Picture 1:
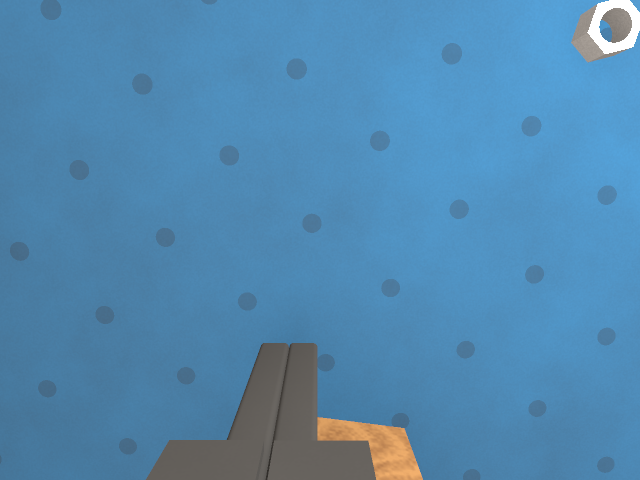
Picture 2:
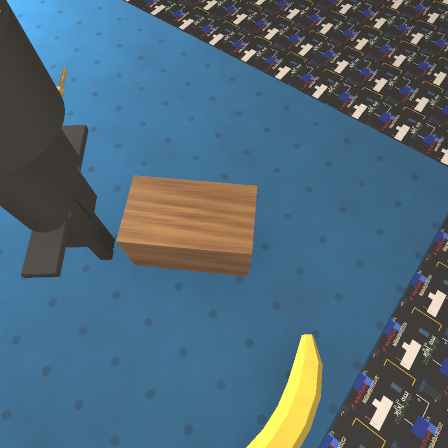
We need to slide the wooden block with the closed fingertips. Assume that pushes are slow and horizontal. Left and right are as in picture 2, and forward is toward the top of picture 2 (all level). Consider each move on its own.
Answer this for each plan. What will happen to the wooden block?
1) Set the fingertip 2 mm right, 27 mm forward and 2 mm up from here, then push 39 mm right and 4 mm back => It slides along with almost no turn.
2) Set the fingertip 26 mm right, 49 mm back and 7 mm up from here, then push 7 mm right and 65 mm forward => It slides, and turns clockwise by about 30° (seen from above).
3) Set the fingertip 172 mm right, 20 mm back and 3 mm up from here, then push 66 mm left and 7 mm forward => It slides, and turns clockwise by about 5° (seen from above).
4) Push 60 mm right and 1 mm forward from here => It slides, and turns counterclockwise by about 10° (seen from above).
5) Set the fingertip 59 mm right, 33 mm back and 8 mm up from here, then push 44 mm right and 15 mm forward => It slides, and turns counterclockwise by about 15° (seen from above).
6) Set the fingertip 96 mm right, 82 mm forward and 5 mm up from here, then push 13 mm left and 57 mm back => It slides along with almost no turn.
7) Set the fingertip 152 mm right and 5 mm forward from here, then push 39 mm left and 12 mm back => It slides, and turns clockwise by about 10° (seen from above).
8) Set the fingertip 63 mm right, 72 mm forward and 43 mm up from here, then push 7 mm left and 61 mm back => It slides, and turns counterclockwise by about 35° (seen from above).
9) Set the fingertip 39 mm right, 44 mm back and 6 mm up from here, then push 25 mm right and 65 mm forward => It slides, and turns clockwise by about 35° (seen from above).
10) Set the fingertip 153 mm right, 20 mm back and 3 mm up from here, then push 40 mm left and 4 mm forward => It slides, and turns clockwise by about 5° (seen from above).
